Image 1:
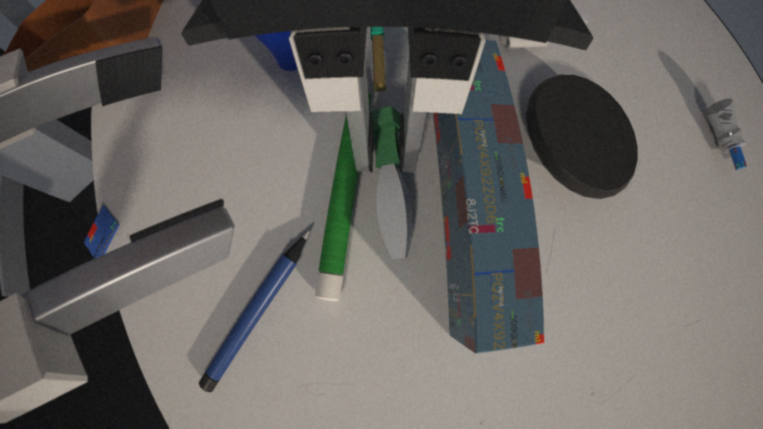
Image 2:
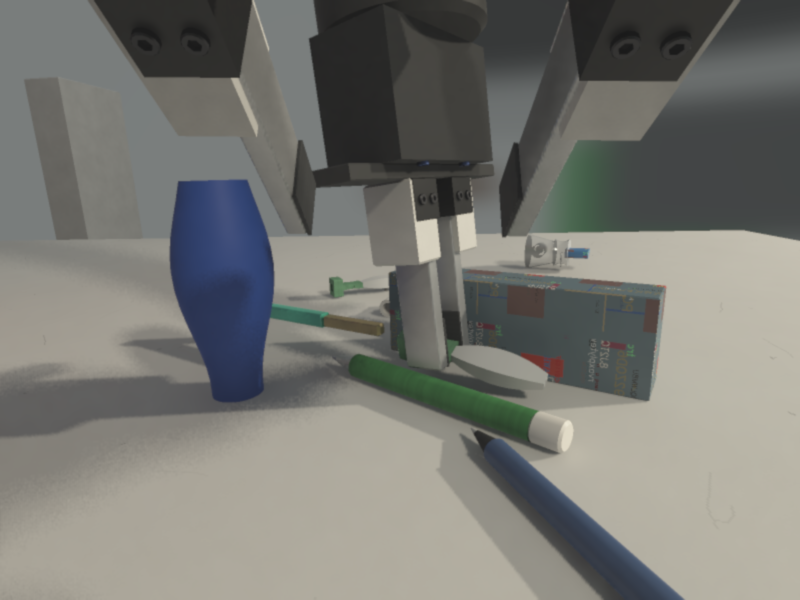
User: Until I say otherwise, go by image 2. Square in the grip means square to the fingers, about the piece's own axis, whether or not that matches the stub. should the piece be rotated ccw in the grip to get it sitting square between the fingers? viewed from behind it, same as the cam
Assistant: no

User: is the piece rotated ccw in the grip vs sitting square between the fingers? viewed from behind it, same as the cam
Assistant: yes

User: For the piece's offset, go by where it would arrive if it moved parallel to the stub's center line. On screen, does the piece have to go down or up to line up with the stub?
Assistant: Up

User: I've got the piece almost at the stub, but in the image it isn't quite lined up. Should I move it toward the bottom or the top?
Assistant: top

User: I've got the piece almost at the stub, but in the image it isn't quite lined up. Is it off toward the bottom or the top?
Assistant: bottom

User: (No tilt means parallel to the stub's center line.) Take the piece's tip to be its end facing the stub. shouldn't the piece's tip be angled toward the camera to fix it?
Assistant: no

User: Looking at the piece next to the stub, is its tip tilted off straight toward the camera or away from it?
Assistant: Its tip is tilted off toward the camera.

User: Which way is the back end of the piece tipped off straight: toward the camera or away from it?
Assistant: The back end is tipped away from the camera.

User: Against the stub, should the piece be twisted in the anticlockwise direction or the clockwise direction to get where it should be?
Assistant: clockwise

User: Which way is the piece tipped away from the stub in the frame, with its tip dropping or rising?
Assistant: rising

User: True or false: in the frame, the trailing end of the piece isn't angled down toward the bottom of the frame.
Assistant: False

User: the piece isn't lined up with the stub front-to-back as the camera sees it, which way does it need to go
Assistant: forward, toward the camera

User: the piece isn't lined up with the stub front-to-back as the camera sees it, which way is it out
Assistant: back, away from the camera
